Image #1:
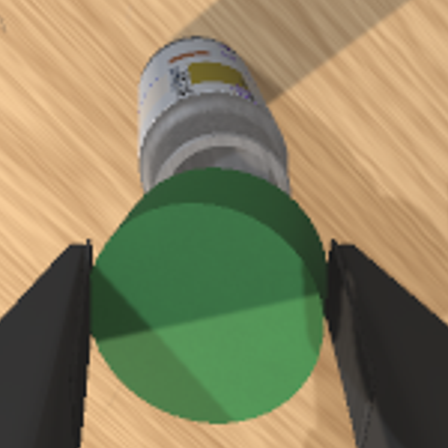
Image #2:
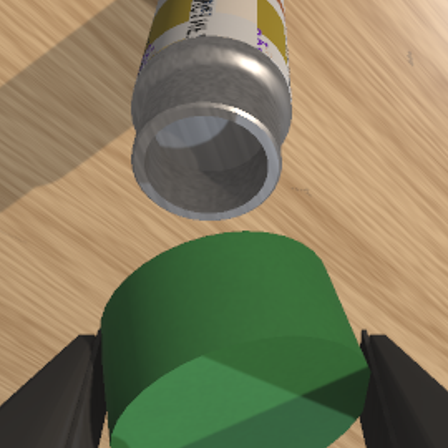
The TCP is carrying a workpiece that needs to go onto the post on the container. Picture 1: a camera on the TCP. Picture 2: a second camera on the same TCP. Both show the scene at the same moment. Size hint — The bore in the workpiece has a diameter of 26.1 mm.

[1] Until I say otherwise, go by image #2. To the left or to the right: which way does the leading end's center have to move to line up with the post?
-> left
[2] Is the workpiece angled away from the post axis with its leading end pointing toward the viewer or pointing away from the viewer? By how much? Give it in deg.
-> toward, 3 deg
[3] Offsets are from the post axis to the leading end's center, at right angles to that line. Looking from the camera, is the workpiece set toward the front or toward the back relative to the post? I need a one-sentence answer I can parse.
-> It is set toward the back.
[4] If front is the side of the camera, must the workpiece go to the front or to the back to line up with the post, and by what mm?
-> To the front, 1.4 mm.
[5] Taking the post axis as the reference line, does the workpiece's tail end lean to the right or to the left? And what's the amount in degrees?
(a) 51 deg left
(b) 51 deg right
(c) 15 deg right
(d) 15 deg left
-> c
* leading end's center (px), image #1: (220, 267)
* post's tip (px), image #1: (222, 199)
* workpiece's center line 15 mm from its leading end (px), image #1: (201, 316)
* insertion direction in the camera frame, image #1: [-0.03, -0.30, 0.95]
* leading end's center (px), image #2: (217, 311)
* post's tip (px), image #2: (206, 166)
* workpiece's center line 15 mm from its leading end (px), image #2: (245, 421)
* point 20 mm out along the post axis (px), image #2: (197, 257)
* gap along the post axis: 28.1 mm
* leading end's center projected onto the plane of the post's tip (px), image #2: (225, 174)
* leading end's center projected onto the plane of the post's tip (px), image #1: (204, 191)
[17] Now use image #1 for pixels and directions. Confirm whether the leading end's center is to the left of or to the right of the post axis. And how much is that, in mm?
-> left, 2.8 mm
